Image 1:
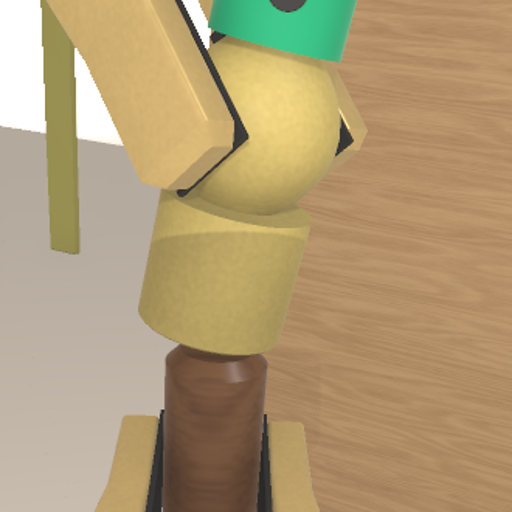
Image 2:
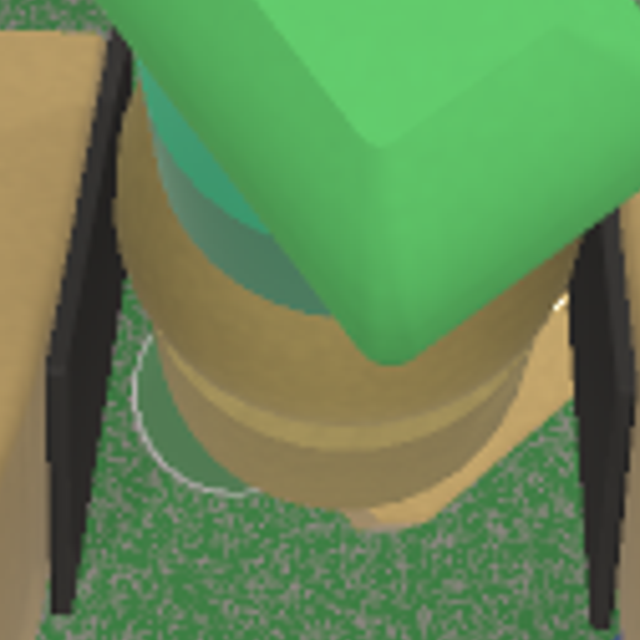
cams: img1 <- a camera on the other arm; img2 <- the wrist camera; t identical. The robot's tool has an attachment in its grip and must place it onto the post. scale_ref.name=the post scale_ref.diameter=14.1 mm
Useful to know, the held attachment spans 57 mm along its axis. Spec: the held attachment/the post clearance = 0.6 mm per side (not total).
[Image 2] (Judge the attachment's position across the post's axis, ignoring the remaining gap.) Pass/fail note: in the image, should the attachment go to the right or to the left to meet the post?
To the right
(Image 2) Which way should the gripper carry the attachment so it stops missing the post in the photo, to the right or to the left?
It should carry it to the right.
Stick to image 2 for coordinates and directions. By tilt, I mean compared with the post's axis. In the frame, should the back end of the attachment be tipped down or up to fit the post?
down
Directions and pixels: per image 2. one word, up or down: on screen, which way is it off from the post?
down
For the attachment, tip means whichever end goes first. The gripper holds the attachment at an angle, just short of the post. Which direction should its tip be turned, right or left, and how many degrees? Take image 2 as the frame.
Left, 6 degrees
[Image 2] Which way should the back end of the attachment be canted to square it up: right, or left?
It should be canted right.
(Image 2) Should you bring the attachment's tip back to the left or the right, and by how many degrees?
The left, 6°
